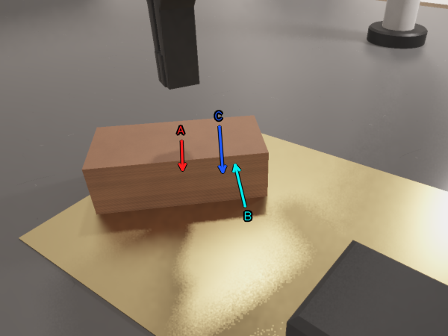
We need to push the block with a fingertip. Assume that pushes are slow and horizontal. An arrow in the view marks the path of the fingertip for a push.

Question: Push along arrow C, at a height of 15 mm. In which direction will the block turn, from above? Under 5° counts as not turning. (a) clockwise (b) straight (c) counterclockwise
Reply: a
